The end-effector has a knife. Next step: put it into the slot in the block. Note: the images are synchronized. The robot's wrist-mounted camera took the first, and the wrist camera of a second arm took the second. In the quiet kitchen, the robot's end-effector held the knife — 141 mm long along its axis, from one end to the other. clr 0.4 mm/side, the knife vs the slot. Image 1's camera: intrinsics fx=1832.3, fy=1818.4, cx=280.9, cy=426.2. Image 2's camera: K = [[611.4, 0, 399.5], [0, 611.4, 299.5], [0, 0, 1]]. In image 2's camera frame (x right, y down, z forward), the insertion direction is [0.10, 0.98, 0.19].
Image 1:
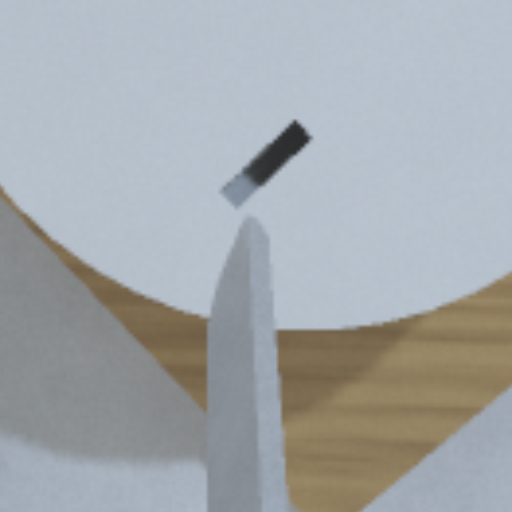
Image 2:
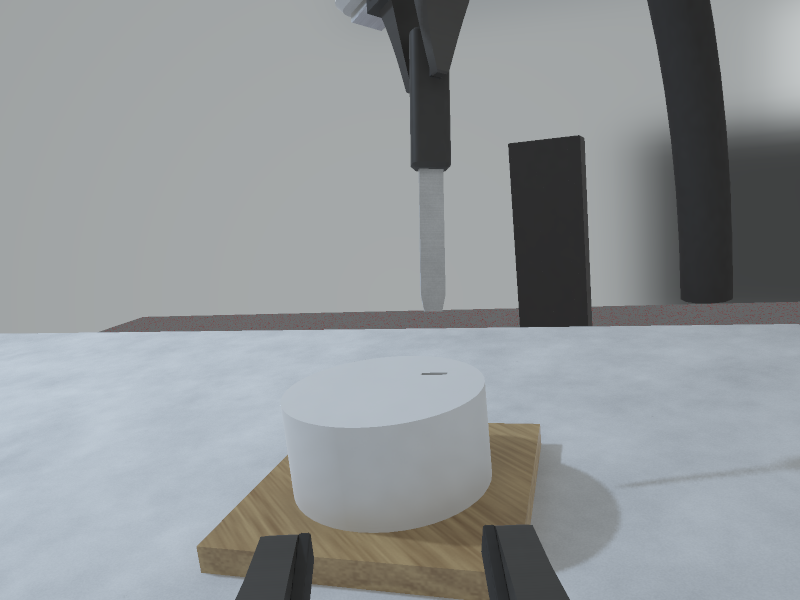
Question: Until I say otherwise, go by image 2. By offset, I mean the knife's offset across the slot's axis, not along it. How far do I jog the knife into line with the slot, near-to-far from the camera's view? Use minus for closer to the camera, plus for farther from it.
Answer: -4.3 mm

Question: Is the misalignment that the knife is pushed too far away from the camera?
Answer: Yes
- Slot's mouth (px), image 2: [434, 373]
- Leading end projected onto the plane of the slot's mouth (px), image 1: [285, 200]
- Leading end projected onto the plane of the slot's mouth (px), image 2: [438, 370]
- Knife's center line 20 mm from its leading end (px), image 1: [238, 336]
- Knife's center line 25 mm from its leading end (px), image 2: [432, 260]
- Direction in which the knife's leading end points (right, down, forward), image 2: [0.01, 1.00, -0.09]

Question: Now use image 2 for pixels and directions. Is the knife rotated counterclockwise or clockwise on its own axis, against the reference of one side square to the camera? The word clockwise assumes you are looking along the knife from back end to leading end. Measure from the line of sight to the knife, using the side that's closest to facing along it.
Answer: Counterclockwise

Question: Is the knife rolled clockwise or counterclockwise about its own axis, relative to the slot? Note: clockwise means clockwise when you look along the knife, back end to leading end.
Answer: Counterclockwise
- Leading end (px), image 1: [236, 250]

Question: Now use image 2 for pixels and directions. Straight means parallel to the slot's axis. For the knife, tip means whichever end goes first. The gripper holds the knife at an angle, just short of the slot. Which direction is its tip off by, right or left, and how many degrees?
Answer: Left, 4 degrees

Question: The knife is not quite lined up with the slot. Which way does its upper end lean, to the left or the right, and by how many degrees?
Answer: To the right, 4°

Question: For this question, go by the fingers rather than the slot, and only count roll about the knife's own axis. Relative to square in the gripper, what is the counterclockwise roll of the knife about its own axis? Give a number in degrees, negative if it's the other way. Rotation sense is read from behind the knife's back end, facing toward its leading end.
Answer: -23
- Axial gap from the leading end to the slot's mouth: 29.8 mm
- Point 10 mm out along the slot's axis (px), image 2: [432, 353]
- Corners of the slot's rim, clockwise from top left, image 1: [219, 190], [295, 119], [312, 138], [236, 209]
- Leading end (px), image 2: [433, 311]
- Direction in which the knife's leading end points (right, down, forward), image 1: [-0.03, -0.50, 0.87]

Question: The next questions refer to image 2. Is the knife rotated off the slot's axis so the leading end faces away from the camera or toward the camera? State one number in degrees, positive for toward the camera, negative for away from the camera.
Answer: 17

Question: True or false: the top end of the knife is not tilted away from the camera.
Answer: False
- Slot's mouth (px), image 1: [265, 164]

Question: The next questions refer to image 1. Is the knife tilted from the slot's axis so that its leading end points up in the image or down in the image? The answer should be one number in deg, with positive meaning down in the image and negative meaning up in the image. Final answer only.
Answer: -13
